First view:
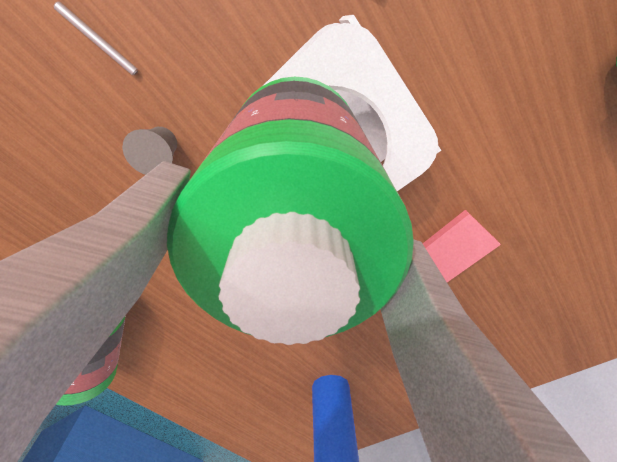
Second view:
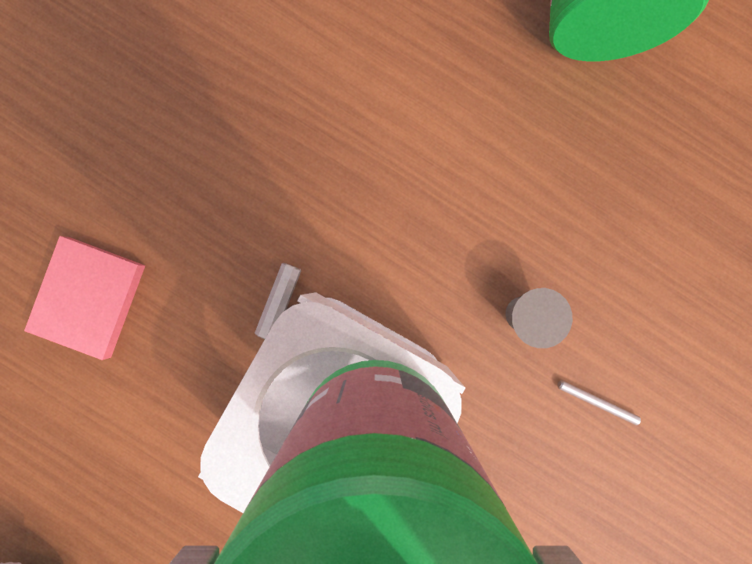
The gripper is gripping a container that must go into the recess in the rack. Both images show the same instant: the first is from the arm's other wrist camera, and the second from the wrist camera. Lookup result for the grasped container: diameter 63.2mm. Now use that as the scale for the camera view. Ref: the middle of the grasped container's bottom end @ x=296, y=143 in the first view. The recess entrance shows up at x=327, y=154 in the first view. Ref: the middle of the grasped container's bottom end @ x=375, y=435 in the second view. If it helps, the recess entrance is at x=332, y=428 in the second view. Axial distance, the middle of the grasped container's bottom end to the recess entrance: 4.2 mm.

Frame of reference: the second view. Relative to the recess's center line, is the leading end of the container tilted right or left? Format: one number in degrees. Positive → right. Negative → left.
0
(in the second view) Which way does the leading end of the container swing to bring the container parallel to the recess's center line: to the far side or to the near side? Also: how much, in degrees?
0 deg
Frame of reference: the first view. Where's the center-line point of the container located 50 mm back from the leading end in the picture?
x=294, y=183
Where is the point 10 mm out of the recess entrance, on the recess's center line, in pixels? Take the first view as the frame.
x=329, y=161
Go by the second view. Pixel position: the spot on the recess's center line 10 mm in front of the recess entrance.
x=330, y=437
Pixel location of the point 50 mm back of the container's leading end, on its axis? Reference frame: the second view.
x=375, y=502
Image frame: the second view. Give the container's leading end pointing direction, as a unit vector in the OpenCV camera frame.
[0.00, 0.00, 1.00]
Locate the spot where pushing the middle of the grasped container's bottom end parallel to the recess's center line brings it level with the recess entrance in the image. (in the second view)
x=375, y=431
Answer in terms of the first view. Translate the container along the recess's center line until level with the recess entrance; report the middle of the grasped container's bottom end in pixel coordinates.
x=296, y=140
